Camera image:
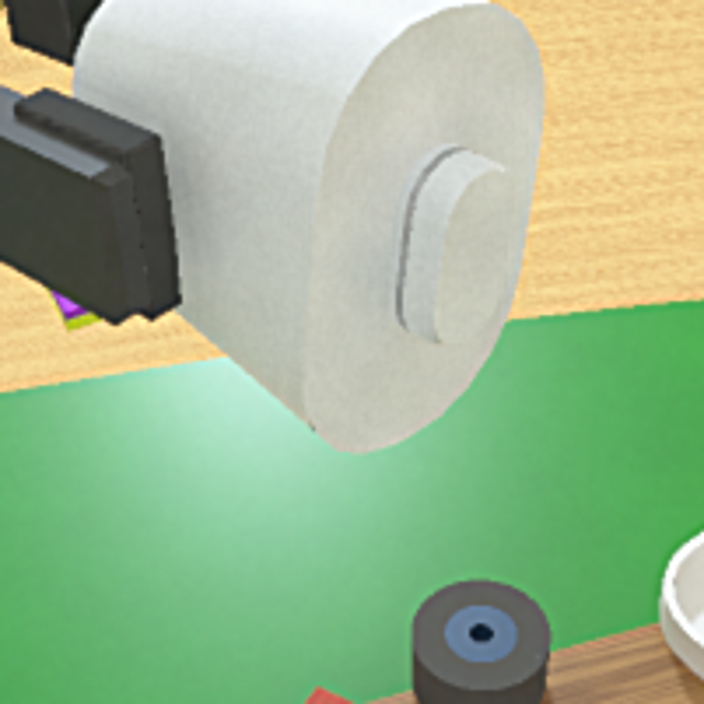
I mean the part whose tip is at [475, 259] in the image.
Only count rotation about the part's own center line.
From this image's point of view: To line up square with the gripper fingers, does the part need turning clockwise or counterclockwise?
Counterclockwise
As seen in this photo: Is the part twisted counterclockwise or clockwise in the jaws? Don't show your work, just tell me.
Clockwise
